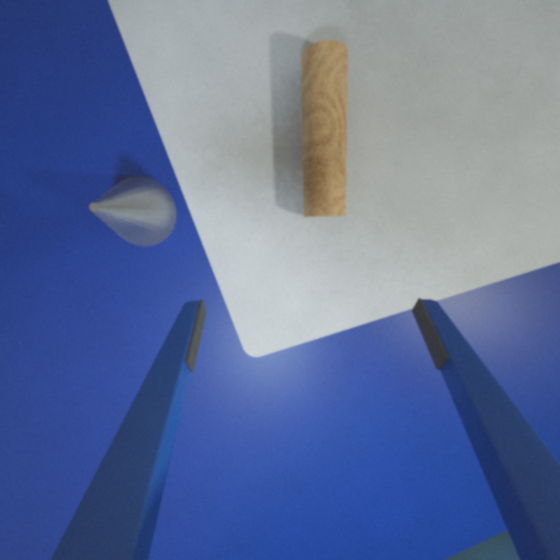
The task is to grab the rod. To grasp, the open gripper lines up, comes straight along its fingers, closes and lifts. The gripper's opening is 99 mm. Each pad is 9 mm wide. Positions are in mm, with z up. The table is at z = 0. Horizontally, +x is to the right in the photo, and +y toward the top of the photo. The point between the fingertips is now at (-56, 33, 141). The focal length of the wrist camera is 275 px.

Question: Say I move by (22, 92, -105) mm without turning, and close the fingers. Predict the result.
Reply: It slips out as the fingers close.

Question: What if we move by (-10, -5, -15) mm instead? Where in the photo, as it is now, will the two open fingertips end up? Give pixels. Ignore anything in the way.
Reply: (194, 306) and (381, 305)

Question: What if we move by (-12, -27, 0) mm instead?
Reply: (184, 358) and (385, 357)

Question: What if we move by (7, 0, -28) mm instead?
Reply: (230, 291) and (403, 290)

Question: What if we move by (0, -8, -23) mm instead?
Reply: (216, 307) and (393, 306)
